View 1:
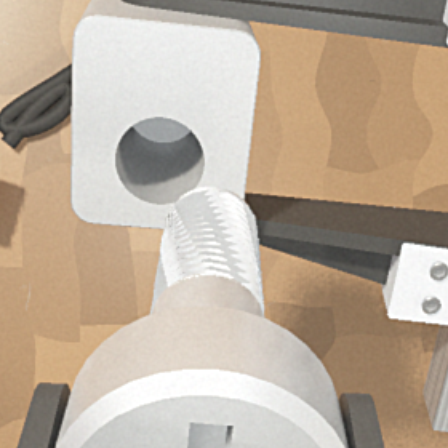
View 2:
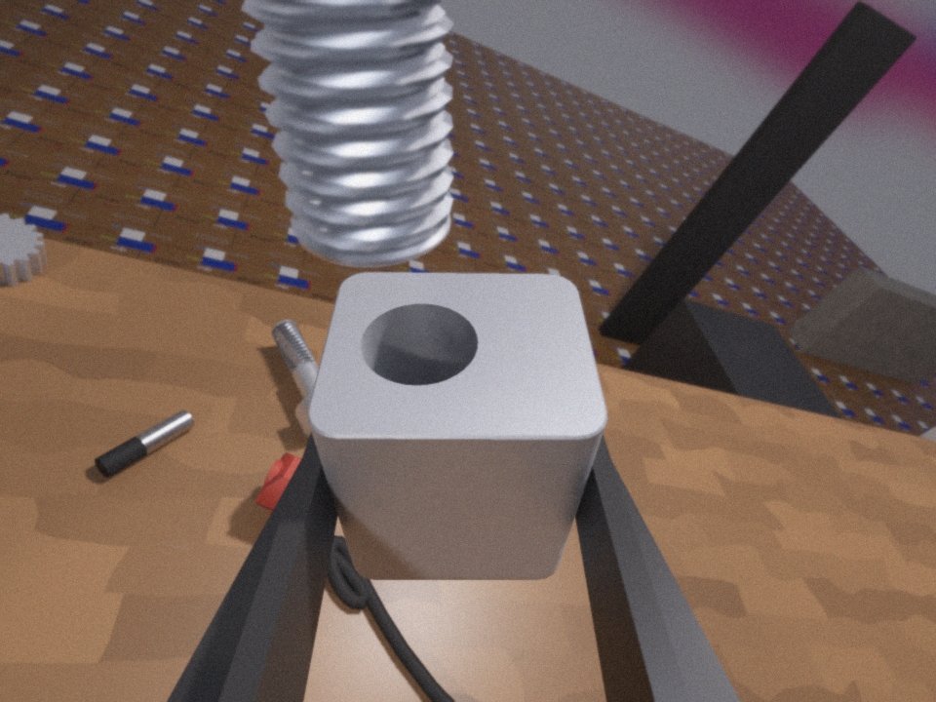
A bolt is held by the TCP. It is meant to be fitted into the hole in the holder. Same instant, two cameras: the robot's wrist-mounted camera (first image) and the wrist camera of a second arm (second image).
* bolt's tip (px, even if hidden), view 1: (210, 229)
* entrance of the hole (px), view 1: (159, 161)
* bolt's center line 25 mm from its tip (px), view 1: (208, 292)
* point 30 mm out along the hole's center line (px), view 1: (156, 218)
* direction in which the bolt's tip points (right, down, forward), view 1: [-0.02, -0.51, 0.86]
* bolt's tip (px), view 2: (374, 227)
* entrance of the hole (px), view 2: (419, 341)
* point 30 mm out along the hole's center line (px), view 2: (407, 139)
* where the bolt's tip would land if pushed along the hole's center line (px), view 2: (393, 389)
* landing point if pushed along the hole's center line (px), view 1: (206, 180)

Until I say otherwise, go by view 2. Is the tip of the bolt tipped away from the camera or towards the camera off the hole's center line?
towards

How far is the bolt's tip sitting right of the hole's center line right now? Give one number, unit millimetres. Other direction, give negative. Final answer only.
-4

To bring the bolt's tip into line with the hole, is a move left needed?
no

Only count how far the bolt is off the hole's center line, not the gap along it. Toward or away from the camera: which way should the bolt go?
Away from the camera

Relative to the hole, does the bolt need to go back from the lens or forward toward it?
Back from the lens, 9 mm.
